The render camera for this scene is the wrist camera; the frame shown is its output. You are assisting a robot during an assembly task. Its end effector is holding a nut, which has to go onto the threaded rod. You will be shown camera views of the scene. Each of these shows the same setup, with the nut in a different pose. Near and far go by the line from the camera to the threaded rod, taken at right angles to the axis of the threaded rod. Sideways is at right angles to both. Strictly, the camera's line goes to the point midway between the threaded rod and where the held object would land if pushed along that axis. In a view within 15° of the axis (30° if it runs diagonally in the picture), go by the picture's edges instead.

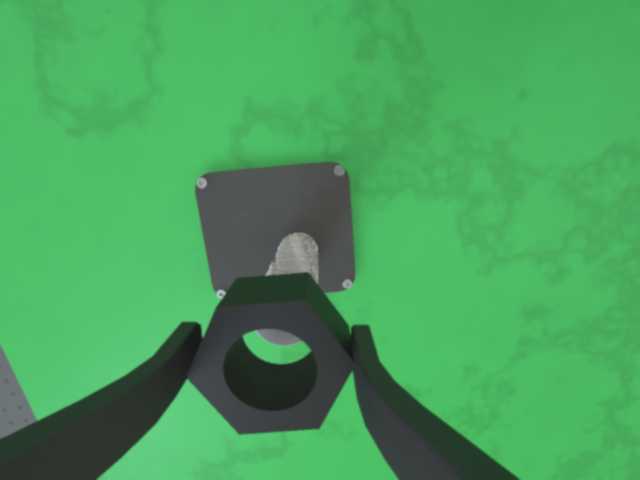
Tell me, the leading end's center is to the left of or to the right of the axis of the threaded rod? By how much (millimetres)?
0.0 mm
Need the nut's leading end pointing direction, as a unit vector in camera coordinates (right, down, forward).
[0.00, -0.25, 0.97]

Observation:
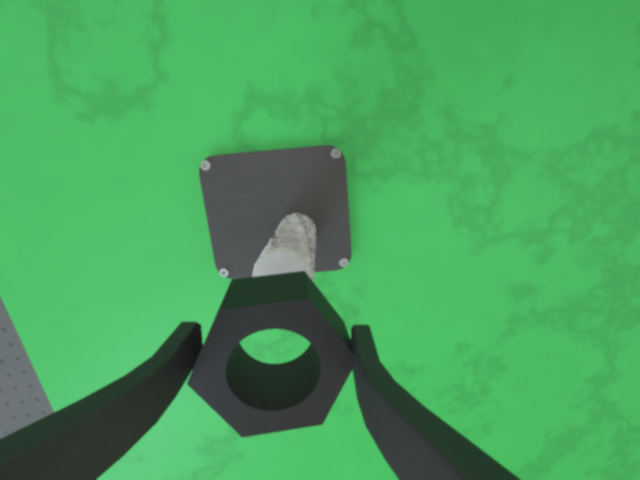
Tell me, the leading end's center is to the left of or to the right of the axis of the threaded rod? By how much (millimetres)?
Right, 2.8 mm
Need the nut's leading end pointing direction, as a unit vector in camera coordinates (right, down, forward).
[-0.10, -0.25, 0.96]

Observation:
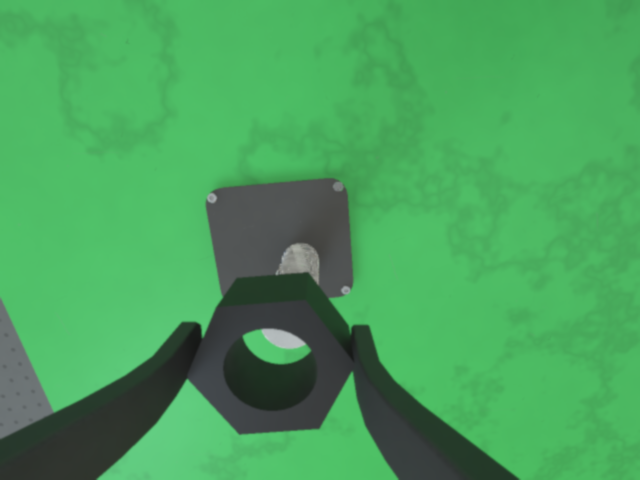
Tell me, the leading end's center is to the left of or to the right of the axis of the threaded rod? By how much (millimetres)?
Left, 2.5 mm
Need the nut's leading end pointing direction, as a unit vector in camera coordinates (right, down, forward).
[0.00, -0.25, 0.97]

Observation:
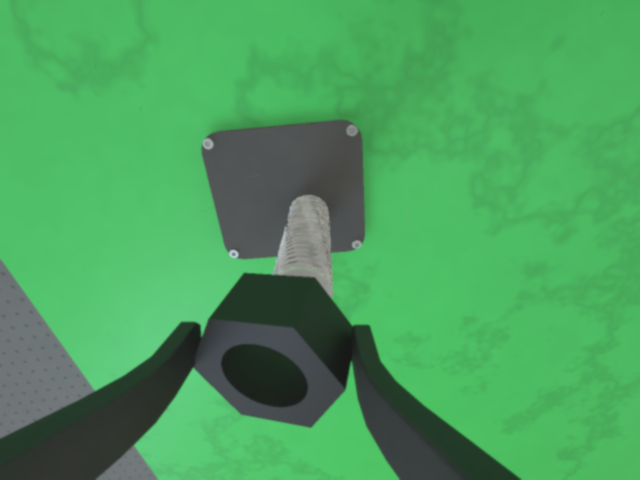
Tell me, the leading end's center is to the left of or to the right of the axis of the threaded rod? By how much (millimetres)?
Left, 3.2 mm
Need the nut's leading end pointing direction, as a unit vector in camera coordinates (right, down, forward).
[0.23, -0.48, 0.84]

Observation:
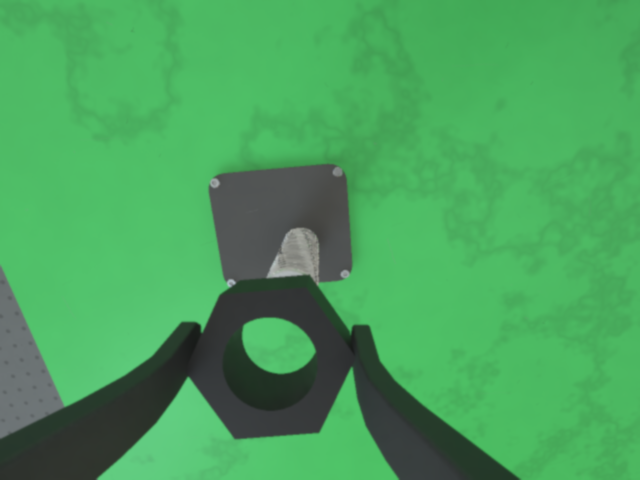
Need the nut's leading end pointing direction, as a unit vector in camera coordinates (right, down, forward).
[0.01, -0.06, 1.00]

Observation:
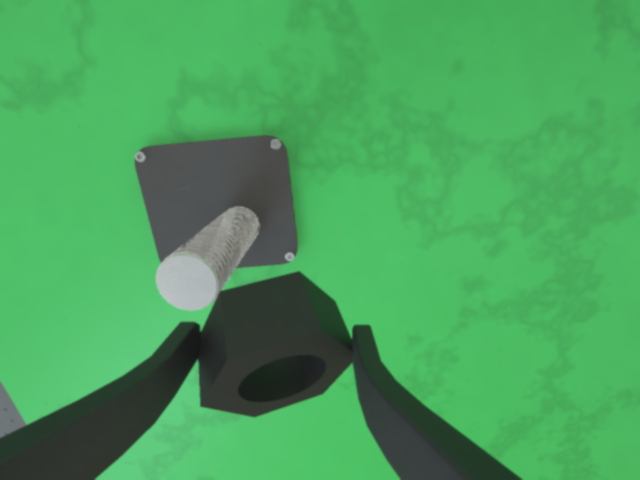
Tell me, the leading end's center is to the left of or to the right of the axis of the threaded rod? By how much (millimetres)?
Right, 29.8 mm
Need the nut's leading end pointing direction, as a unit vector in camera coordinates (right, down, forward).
[-0.30, -0.65, 0.69]

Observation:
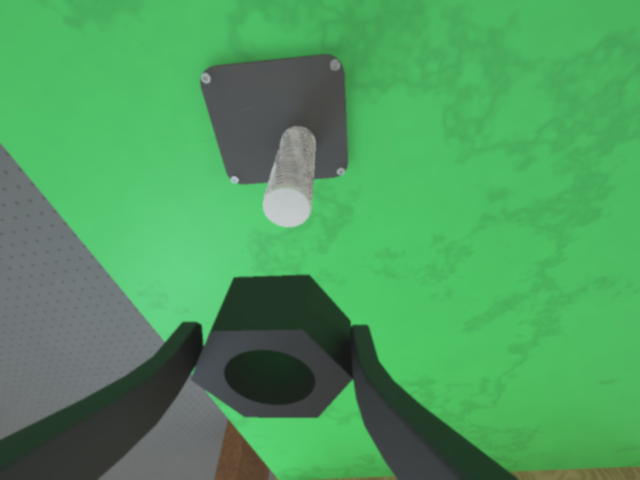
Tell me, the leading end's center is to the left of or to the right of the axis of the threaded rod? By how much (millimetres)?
Right, 4.8 mm
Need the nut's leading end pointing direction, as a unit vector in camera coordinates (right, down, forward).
[0.05, -0.55, 0.84]

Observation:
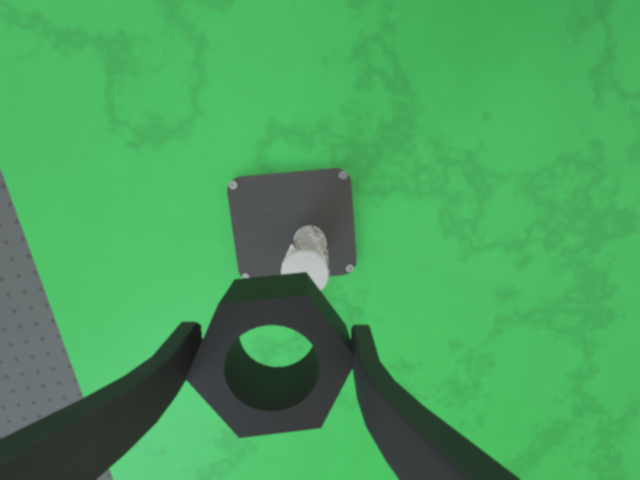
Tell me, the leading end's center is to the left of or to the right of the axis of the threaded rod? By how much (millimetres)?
Left, 5.3 mm
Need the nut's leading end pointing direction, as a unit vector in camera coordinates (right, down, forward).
[-0.06, -0.19, 0.98]
